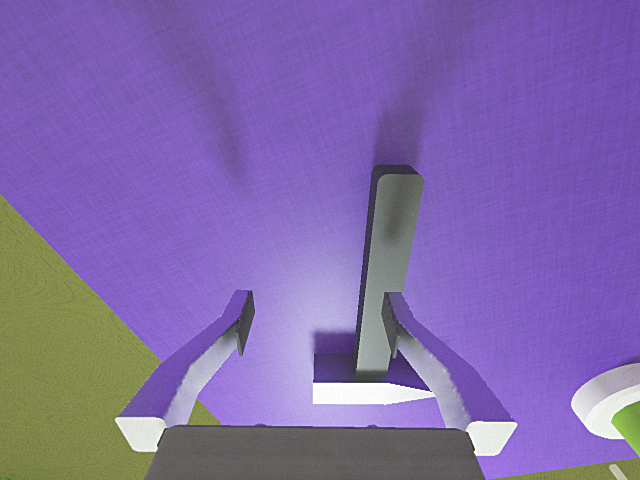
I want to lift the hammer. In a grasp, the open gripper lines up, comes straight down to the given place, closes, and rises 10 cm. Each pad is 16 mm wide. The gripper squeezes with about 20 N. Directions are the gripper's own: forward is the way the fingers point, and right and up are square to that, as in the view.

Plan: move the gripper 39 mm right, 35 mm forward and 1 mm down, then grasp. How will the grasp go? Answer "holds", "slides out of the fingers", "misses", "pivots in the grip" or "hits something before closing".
pivots in the grip

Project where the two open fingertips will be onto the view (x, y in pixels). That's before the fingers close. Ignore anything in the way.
[323, 268] and [431, 269]
